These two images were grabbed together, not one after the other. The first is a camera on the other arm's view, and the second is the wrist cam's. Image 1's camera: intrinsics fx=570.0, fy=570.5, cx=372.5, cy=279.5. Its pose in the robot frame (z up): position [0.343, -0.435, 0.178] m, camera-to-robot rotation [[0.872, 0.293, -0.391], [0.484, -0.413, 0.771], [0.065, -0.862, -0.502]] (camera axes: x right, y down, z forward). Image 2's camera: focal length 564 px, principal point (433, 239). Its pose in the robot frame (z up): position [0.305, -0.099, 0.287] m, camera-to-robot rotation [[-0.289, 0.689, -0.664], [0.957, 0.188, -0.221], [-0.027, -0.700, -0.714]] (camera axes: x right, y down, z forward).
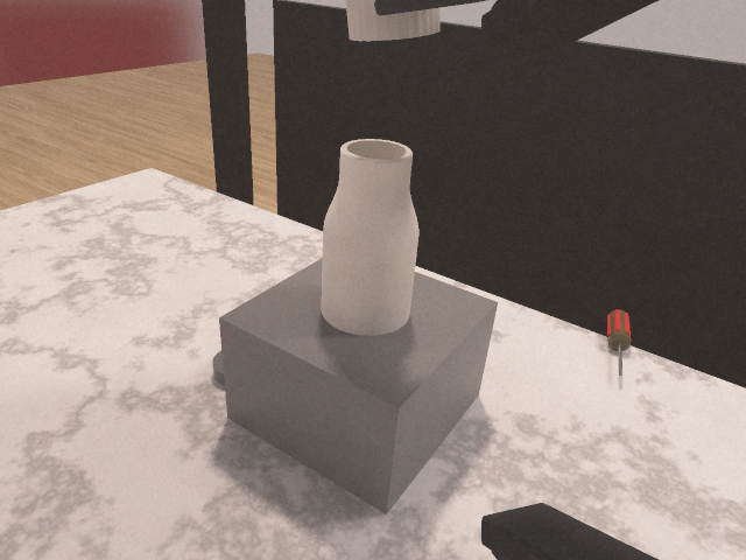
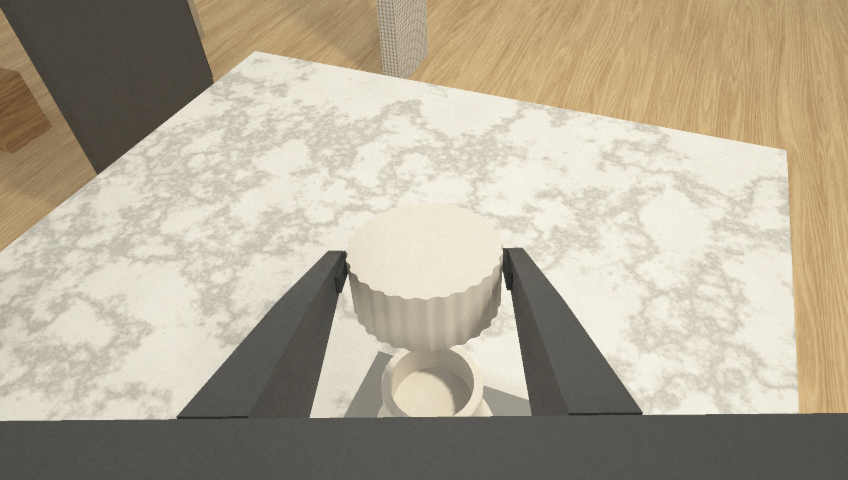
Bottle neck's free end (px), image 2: (431, 381)
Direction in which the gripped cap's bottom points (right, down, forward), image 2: [0.04, 0.80, 0.60]
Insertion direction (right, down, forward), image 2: [0.03, 0.70, 0.71]
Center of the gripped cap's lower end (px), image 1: (394, 34)
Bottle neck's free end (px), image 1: (376, 149)
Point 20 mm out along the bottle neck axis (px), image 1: (379, 115)
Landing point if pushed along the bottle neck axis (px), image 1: (385, 150)
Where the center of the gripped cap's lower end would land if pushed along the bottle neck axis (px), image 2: (432, 393)
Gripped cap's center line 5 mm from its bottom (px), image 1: (393, 24)
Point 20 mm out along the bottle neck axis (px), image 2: (430, 355)

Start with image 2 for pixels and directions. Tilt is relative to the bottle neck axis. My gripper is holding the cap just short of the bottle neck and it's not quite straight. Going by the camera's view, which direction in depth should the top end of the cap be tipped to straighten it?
Toward the camera

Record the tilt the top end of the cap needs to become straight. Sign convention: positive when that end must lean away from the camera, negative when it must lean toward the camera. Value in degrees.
-9°
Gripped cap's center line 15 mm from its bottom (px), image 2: (425, 261)

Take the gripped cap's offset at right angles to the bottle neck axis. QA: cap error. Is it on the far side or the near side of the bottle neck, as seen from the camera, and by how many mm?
Near side, 5 mm

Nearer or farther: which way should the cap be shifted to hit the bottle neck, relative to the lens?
Farther
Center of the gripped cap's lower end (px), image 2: (427, 296)
